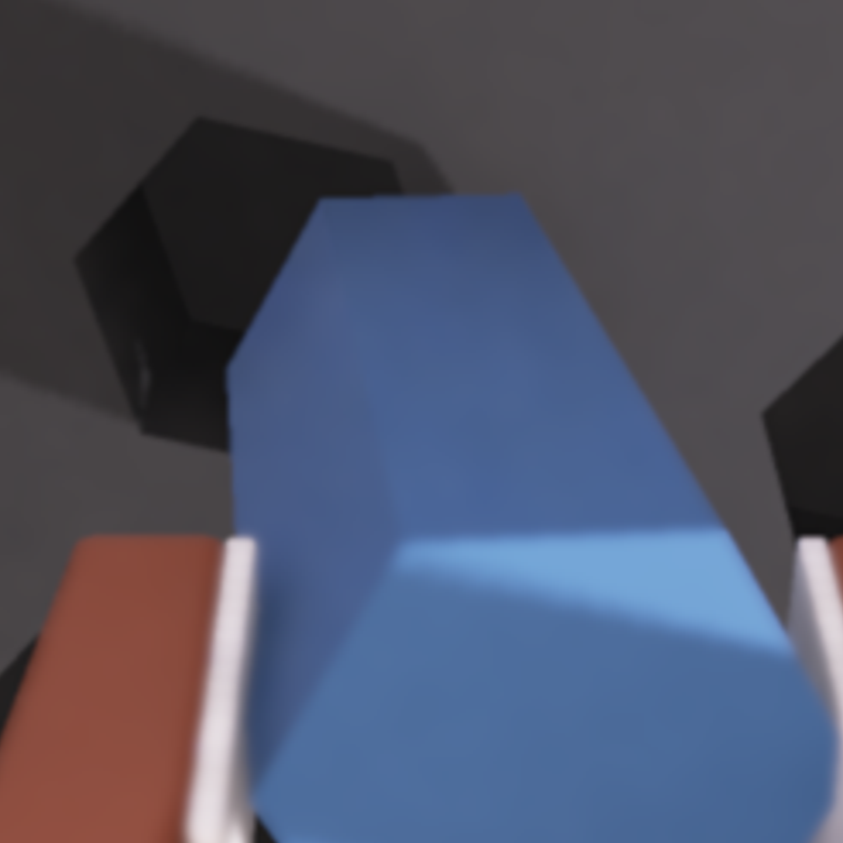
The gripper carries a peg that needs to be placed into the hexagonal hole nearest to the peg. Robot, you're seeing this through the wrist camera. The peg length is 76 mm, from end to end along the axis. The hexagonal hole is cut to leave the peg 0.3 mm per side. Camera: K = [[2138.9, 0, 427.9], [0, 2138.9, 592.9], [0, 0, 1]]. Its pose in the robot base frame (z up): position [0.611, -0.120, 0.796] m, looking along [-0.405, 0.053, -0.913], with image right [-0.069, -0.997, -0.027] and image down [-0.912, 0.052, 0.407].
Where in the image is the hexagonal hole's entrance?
x=262, y=301

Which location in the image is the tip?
x=421, y=362

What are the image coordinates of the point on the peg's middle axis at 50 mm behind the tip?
x=496, y=593

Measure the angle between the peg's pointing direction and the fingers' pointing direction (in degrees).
13°

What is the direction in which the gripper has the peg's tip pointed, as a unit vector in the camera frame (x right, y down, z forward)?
[-0.10, -0.40, 0.91]

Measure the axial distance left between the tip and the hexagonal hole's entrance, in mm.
6.1 mm

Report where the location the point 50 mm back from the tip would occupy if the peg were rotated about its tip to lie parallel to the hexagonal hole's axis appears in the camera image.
x=399, y=599

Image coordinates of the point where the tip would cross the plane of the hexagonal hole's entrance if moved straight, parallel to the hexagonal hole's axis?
x=423, y=341

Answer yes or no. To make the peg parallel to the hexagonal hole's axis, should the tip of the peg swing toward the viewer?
yes

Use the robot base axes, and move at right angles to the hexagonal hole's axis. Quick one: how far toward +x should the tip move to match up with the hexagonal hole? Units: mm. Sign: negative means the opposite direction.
4.5

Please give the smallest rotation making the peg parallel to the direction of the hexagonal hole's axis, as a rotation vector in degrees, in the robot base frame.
[-7, 0, 0]

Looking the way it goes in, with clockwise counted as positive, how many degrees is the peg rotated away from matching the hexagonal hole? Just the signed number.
-13

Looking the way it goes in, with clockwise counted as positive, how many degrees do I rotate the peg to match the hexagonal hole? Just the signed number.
+13

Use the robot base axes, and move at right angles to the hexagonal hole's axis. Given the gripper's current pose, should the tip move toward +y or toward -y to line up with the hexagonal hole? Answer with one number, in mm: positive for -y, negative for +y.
-14.0

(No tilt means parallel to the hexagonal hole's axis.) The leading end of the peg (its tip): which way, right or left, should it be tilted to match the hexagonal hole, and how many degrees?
Right, 7°

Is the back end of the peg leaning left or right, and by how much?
Right, 7°

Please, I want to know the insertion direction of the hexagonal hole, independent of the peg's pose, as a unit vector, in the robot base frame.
[0.00, 0.00, -1.00]

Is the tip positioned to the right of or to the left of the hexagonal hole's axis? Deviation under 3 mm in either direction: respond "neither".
right

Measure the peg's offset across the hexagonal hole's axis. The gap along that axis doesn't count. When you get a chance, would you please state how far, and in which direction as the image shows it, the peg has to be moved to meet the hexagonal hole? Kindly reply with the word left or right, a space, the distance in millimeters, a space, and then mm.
left 14.7 mm
